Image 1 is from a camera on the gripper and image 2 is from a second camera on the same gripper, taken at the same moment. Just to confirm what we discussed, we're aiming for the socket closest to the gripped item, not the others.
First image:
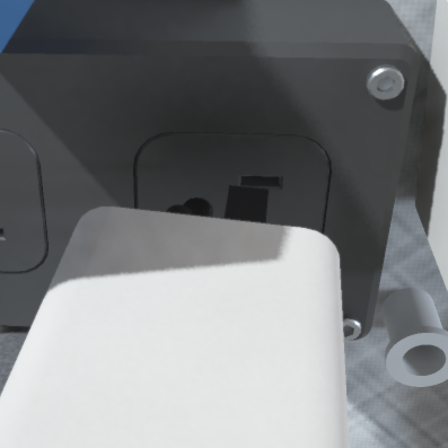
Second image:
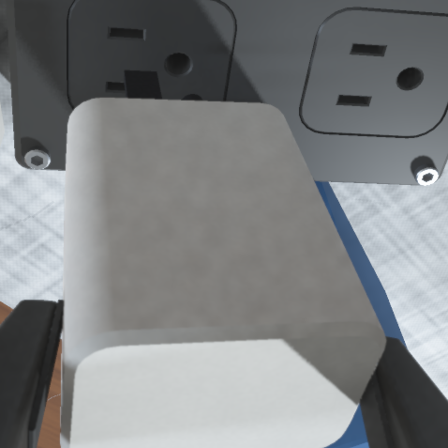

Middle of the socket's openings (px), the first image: [229, 212]
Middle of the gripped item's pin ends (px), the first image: [214, 219]
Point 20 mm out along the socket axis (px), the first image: [230, 281]
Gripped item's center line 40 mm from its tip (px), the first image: [182, 394]
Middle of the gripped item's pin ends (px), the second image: [162, 101]
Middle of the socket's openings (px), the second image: [150, 63]
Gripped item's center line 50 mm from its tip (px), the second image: [203, 303]
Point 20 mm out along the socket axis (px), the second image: [150, 118]
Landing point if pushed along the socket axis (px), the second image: [161, 79]
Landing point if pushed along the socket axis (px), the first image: [214, 193]
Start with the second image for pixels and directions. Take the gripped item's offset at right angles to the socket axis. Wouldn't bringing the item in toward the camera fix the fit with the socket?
Yes
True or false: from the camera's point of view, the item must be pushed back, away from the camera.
False
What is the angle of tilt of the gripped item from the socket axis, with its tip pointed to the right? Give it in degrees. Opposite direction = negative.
-5
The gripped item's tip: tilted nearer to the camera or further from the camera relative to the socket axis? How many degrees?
Nearer, 1 degree
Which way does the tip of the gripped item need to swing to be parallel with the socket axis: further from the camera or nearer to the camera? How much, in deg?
Further, 1 degree
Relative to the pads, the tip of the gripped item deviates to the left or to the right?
Left
